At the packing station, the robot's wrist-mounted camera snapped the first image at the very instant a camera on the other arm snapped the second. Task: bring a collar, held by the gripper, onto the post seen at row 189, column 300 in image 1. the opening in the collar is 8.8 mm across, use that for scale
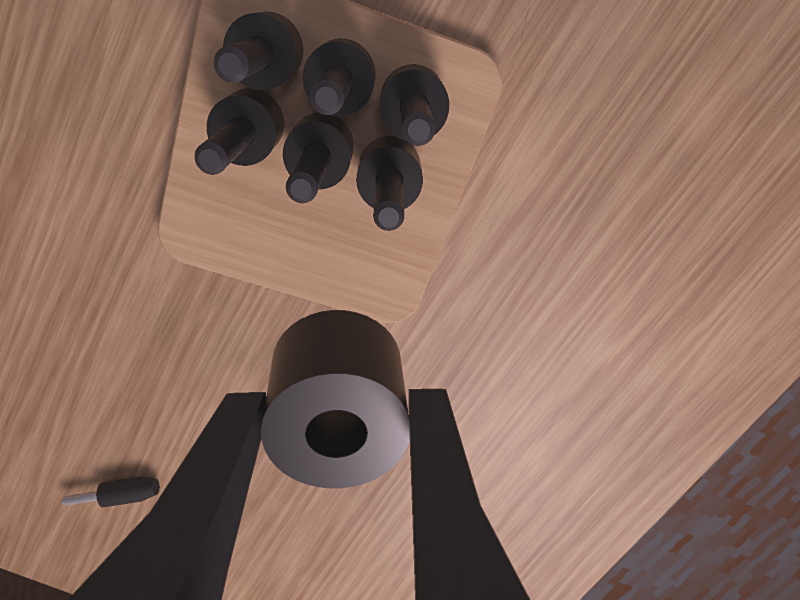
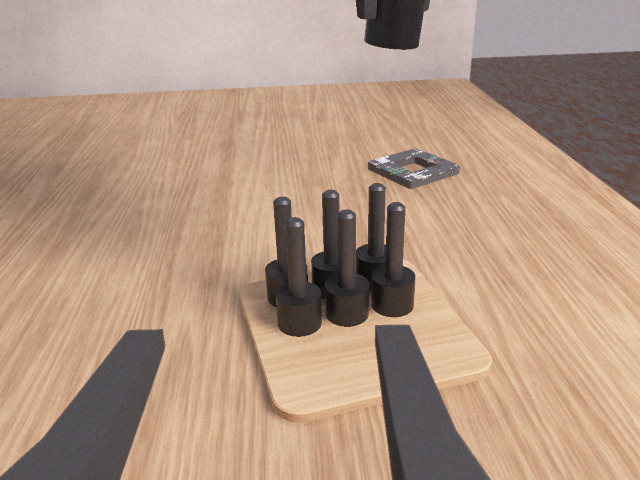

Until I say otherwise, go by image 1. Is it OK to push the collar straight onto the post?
Not yet. Tilt the collar's rear end 5° left and 3° towards the camera, pivoting on its leading end. Shift the collar 16.8 mm left and 4.8 mm towards the camera. Then slide it straight on.
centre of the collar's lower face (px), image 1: (337, 364)
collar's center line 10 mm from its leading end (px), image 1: (336, 402)
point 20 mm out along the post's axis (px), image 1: (289, 213)
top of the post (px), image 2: (346, 211)
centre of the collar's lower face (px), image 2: (391, 43)
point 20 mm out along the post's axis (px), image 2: (346, 169)
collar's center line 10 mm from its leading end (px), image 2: (394, 16)
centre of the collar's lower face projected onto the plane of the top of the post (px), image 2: (386, 210)
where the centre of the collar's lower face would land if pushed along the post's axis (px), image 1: (358, 225)

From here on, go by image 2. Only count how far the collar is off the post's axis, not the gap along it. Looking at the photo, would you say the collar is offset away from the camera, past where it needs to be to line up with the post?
Yes

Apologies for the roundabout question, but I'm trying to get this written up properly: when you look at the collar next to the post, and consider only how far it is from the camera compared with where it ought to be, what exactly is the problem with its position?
It's too far from the camera

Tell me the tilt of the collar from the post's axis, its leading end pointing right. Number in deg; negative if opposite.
-6
